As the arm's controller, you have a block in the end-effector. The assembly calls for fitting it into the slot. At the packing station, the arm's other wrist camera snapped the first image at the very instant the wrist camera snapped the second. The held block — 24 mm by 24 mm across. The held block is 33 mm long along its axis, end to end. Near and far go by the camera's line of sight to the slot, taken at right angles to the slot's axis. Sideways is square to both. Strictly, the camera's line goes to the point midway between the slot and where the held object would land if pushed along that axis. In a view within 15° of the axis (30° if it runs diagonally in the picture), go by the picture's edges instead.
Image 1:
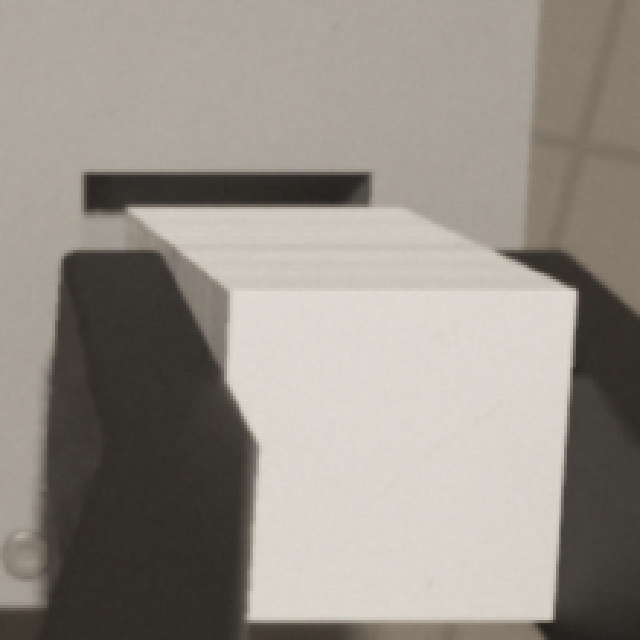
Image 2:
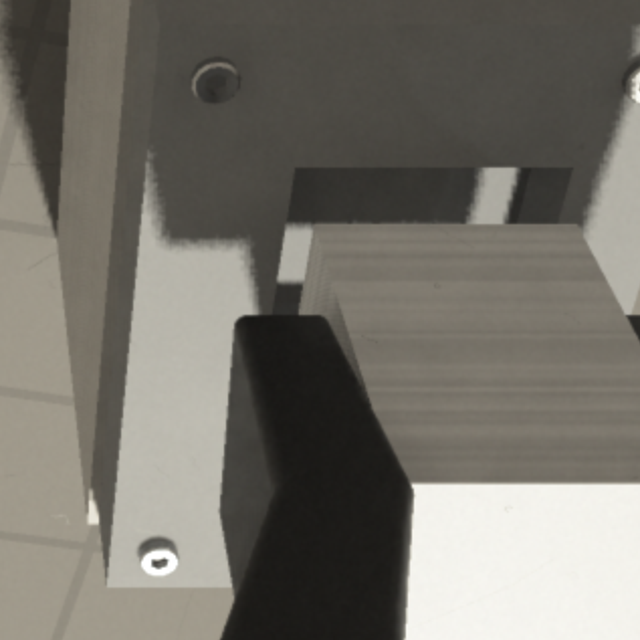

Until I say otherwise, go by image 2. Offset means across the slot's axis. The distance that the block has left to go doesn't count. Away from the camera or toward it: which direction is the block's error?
Toward the camera.
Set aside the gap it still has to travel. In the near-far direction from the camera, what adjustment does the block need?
Move it farther from the camera.
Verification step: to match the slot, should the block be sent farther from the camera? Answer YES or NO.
YES
